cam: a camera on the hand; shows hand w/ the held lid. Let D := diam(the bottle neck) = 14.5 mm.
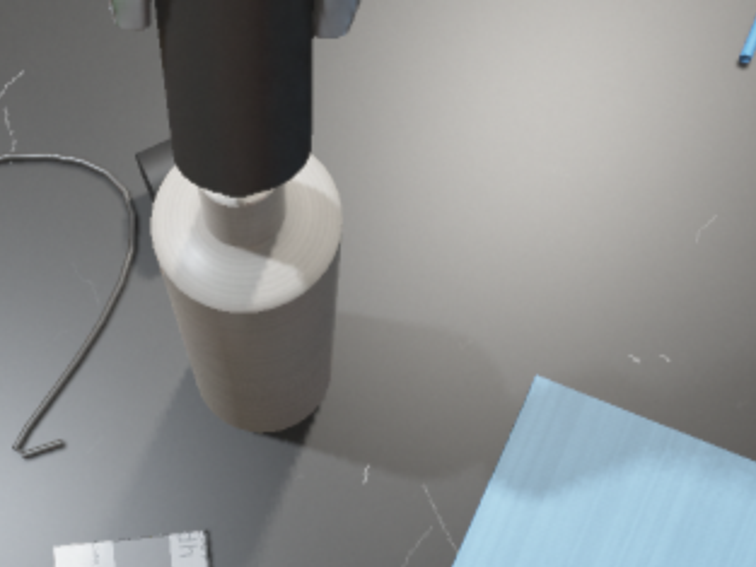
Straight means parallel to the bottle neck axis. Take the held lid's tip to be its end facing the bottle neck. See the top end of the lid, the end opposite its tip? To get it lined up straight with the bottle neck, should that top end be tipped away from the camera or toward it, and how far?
Toward the camera, 21.7 degrees.
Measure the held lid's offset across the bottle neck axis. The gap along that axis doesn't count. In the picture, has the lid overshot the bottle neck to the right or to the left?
It has overshot to the right.
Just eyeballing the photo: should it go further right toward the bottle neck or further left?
It should go further left.
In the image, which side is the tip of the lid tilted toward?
Left
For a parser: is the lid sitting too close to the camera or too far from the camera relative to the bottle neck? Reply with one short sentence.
It is too close to the camera.
